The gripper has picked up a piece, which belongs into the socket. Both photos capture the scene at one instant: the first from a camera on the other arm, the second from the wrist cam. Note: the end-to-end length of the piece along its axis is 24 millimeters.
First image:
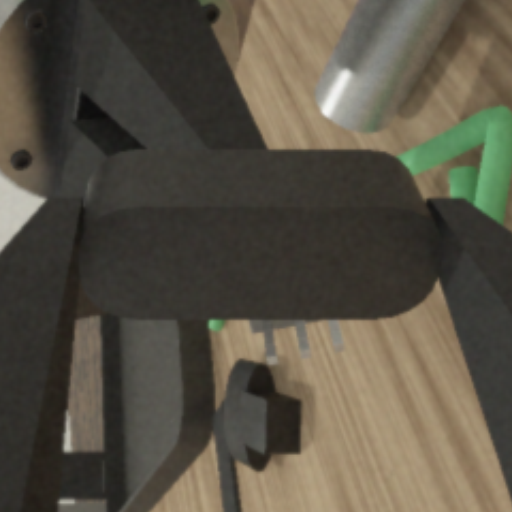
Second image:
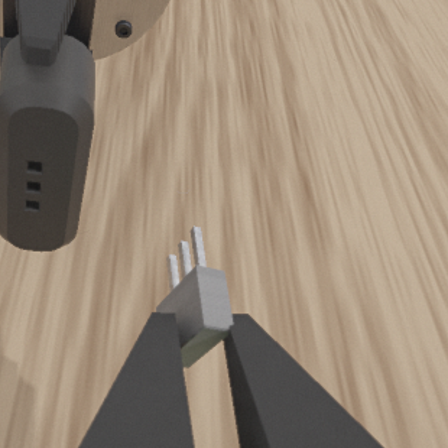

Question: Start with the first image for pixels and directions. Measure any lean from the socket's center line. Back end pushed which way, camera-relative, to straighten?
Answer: Toward the camera.
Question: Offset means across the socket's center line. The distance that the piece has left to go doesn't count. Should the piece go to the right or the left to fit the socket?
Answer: It should go to the left.
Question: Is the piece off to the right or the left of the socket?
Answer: It's off to the right.
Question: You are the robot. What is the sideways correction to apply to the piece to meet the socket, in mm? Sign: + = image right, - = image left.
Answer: -3.7 mm
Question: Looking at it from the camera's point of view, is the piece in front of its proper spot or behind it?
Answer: behind
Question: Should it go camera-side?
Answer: Yes.
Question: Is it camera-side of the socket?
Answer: No.
